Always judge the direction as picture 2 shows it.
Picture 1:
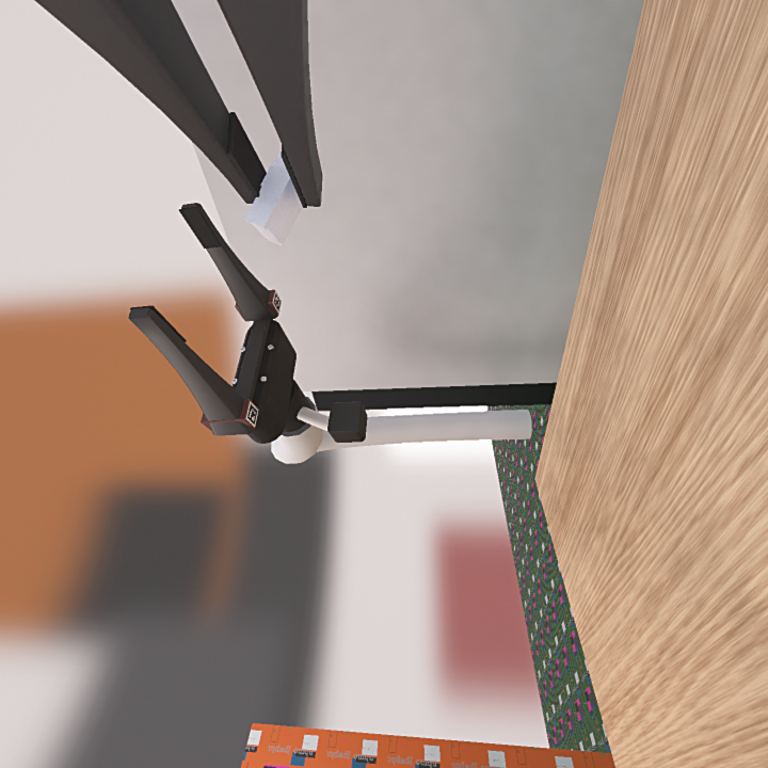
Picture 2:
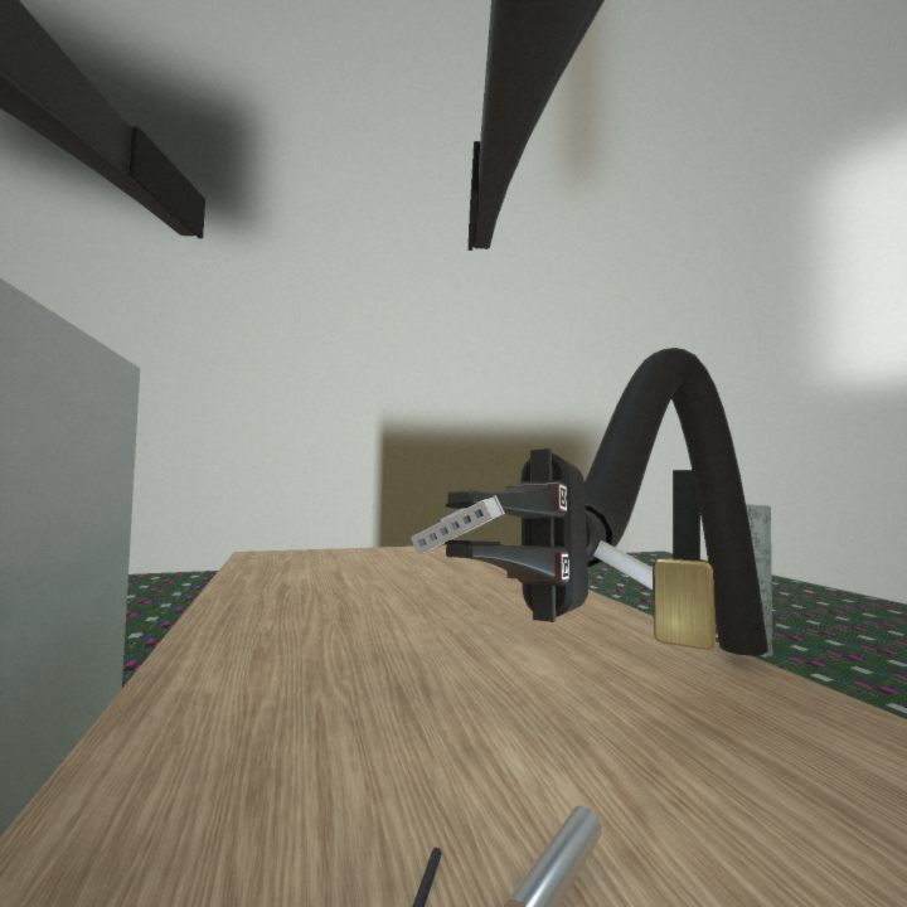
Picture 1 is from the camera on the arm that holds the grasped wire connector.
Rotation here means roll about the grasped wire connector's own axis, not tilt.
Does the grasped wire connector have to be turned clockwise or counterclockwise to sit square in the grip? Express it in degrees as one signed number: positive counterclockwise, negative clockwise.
-24
